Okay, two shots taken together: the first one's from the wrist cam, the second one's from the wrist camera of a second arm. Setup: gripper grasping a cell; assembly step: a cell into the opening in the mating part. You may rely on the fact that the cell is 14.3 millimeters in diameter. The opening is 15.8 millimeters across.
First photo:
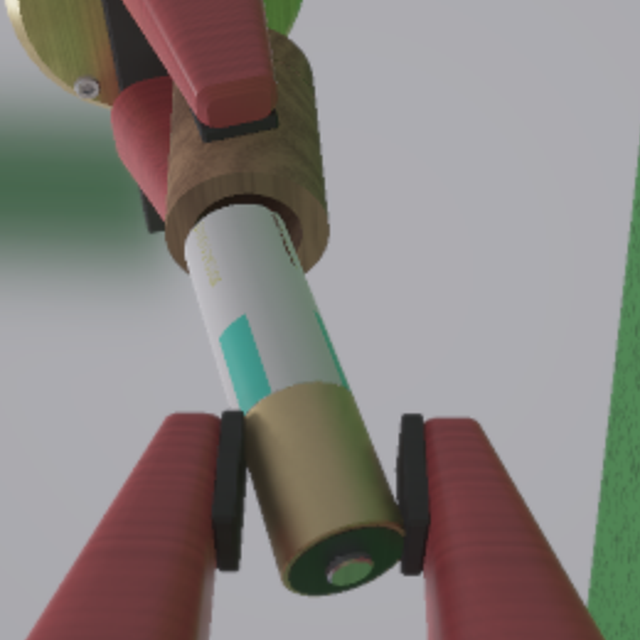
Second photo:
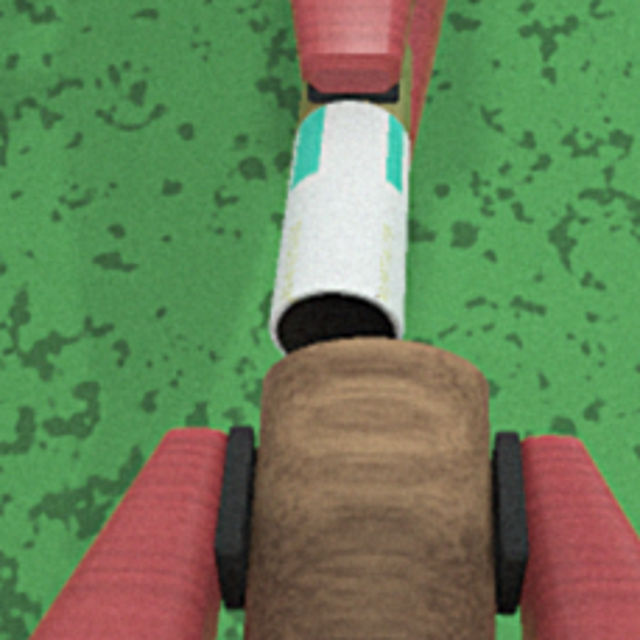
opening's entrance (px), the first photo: [247, 235]
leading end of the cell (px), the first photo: [235, 241]
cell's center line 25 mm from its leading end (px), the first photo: [283, 380]
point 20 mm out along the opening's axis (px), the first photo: [250, 340]
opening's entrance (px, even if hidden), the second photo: [375, 391]
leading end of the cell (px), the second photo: [336, 335]
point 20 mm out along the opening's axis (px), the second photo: [379, 231]
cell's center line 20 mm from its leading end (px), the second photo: [347, 207]
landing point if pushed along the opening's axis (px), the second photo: [333, 384]
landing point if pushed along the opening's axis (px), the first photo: [235, 213]
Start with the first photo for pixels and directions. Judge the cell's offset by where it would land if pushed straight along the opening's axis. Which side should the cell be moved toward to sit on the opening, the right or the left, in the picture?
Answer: right
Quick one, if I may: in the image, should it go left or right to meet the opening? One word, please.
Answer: right
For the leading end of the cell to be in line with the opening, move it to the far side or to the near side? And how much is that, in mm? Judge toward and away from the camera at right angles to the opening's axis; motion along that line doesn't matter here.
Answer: far side, 4 mm
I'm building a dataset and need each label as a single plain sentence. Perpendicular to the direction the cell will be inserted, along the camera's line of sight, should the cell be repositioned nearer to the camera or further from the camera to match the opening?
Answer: It should be repositioned further from the camera.
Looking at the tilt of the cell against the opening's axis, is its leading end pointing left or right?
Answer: left
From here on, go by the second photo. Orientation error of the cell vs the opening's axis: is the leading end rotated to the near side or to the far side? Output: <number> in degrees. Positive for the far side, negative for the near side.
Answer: -13.0
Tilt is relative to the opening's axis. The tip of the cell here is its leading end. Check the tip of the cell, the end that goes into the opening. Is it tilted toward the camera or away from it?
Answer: Toward the camera
